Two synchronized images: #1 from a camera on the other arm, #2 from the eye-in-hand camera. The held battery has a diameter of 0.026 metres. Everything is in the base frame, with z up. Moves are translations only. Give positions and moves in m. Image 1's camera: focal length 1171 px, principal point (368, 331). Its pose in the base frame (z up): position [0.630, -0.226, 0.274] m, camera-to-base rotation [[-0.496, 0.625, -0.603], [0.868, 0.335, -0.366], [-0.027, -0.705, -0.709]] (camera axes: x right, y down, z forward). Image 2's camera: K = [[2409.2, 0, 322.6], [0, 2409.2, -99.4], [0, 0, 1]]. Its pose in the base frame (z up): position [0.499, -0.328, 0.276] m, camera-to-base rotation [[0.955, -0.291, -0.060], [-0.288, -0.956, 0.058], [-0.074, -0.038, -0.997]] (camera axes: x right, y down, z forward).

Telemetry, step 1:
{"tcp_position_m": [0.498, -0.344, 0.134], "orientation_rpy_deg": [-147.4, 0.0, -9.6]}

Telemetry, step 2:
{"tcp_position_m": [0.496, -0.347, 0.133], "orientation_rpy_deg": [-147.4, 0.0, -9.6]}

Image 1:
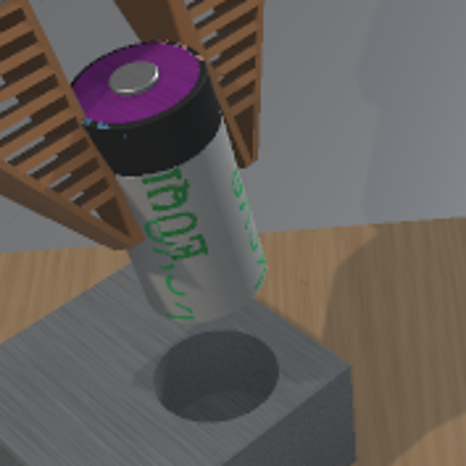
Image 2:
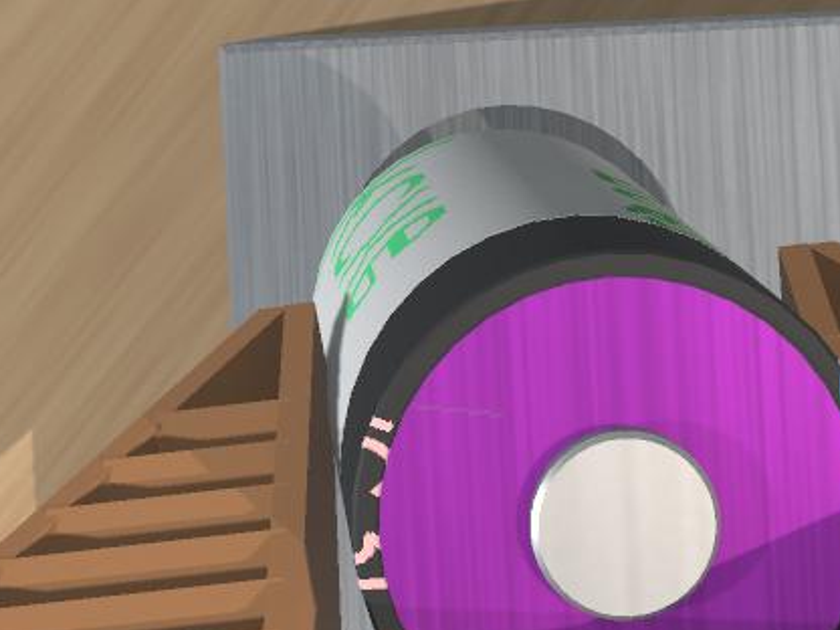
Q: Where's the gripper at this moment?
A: [0.496, -0.347, 0.133]
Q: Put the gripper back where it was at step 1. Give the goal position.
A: [0.498, -0.344, 0.134]
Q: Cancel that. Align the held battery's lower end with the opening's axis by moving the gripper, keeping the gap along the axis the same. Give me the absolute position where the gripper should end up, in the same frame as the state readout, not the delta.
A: [0.497, -0.348, 0.133]
